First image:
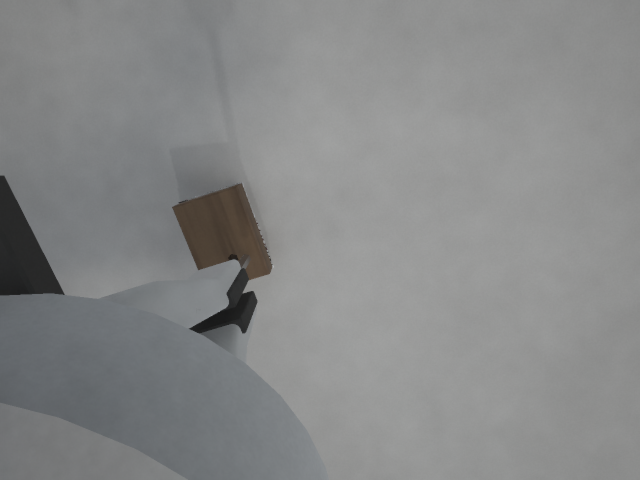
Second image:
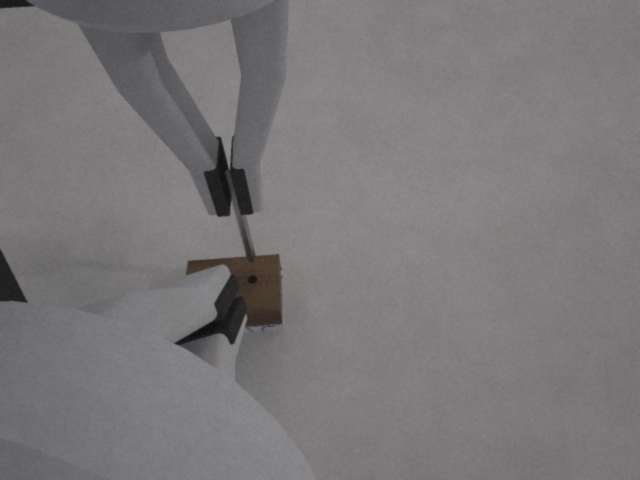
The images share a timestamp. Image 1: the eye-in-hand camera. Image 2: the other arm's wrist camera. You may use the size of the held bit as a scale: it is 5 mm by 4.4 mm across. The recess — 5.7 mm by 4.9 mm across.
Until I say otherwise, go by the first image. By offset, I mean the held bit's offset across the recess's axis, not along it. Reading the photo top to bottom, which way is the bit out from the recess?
Toward the top
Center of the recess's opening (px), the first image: (233, 258)
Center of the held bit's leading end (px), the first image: (246, 258)
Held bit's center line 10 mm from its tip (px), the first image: (242, 264)
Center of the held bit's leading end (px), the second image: (251, 259)
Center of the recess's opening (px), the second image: (252, 279)
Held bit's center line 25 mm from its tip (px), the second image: (244, 230)
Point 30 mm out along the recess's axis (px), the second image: (243, 245)
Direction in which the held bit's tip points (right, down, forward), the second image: [0.02, 0.59, 0.80]
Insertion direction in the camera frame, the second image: [0.02, 0.59, 0.80]
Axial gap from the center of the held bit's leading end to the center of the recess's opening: 6.2 mm
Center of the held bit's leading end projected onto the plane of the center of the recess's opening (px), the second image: (253, 265)
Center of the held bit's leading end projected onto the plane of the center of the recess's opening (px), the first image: (248, 254)
